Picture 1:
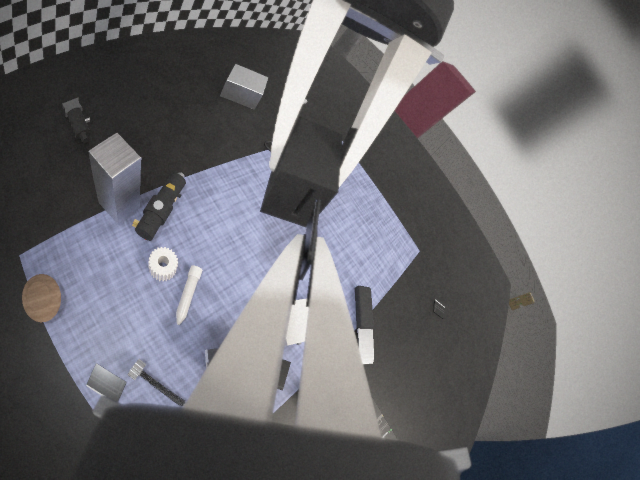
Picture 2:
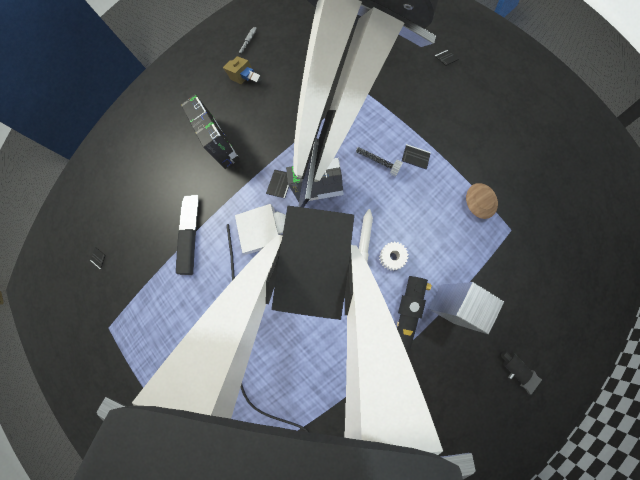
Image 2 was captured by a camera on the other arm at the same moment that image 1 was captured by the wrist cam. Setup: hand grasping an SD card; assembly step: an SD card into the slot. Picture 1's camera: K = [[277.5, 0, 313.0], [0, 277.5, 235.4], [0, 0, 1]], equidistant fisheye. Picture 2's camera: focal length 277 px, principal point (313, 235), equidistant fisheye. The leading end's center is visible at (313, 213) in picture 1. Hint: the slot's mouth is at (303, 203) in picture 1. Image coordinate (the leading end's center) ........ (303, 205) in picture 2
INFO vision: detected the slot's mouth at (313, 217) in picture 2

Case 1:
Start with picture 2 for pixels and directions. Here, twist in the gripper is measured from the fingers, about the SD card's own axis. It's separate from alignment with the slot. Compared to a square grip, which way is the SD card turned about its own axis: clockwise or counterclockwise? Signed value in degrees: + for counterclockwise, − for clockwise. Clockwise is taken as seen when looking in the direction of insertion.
-8
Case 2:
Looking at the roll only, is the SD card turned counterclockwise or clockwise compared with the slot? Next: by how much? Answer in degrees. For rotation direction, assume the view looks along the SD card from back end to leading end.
12 deg counterclockwise
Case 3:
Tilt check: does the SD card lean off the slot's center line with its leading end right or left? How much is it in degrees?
0 deg
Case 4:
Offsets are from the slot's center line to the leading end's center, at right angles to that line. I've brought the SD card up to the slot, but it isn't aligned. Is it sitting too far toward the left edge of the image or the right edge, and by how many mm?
The left edge, 6 mm
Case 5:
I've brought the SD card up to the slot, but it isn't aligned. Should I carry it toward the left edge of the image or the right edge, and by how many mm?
The right edge, 6 mm
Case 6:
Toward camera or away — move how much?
1 mm away from the camera.
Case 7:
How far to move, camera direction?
1 mm away from the camera.
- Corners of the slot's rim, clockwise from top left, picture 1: (310, 188), (315, 190), (296, 215), (292, 214)
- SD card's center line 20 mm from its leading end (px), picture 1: (308, 247)
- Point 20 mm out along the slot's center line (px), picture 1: (297, 235)
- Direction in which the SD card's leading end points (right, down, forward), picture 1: [0.11, -0.85, 0.52]
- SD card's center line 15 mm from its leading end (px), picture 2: (307, 177)
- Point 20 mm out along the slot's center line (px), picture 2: (318, 180)
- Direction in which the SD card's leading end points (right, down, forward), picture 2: [-0.14, 0.98, -0.17]
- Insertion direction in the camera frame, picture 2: [-0.14, 0.98, -0.17]
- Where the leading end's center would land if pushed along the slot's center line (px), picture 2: (301, 215)
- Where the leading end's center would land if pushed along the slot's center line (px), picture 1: (314, 205)
